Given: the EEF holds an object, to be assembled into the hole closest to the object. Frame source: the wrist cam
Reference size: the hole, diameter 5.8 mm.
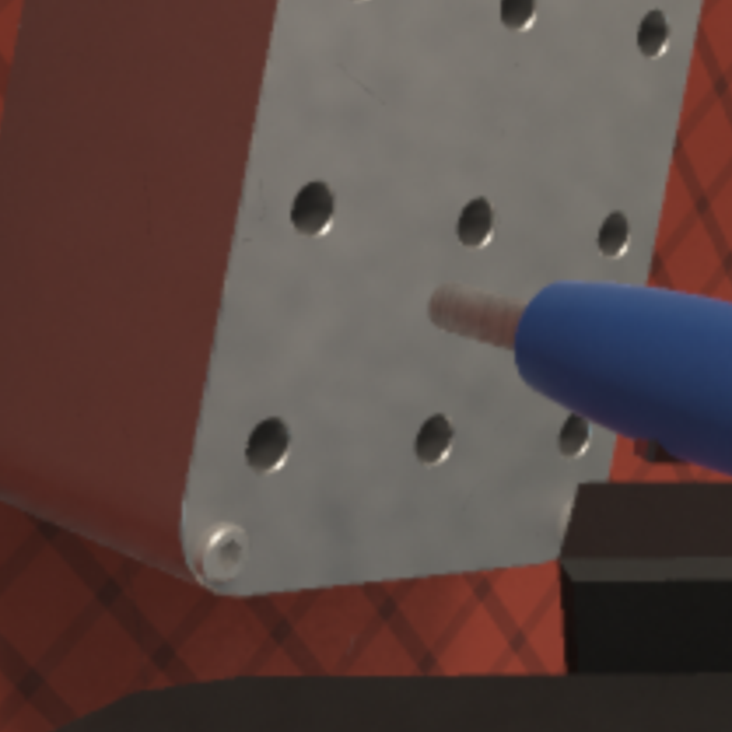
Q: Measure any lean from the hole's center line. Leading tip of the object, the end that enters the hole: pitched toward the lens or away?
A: Away
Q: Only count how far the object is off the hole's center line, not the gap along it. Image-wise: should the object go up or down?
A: Up
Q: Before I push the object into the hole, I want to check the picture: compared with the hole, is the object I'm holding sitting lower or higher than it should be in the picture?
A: lower
